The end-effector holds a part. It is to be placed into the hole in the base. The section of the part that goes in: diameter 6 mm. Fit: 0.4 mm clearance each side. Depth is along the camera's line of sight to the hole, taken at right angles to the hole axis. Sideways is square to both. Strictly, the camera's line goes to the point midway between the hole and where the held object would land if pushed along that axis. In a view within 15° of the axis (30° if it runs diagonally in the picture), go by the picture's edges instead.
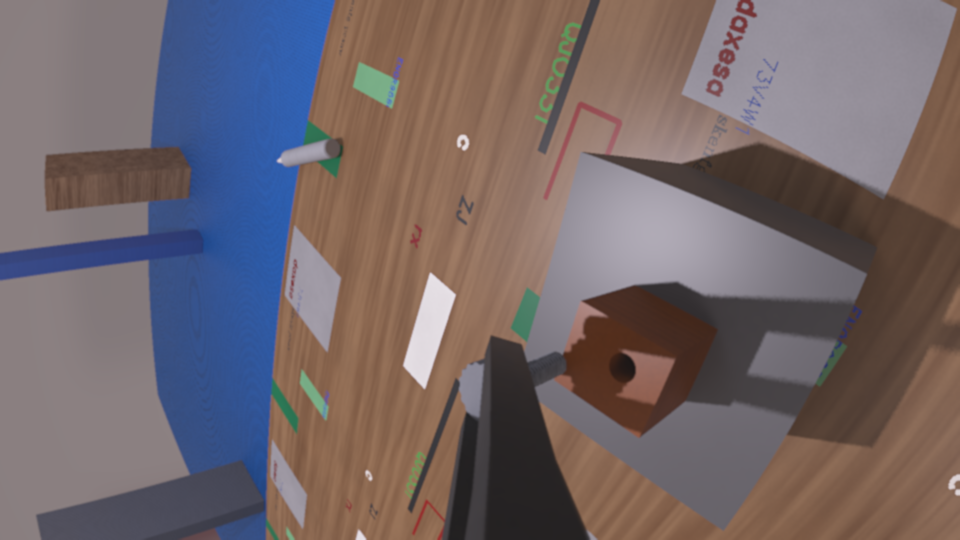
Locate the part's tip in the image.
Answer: (557, 362)

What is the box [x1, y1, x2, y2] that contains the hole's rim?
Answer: [609, 352, 636, 383]

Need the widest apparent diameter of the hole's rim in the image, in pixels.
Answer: 31

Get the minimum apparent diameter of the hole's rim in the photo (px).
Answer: 26

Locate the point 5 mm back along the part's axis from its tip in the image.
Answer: (543, 368)

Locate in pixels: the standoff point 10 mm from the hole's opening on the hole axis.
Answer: (597, 381)

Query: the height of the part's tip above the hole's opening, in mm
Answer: 0.2

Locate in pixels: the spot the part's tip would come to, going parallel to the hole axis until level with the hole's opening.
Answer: (557, 362)

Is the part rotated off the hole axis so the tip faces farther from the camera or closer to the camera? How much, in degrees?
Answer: 1° closer

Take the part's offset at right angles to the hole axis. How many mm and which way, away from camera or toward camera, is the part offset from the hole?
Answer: 16.1 mm away from the camera.

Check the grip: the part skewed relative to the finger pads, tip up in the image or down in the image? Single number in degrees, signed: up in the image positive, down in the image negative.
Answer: +13
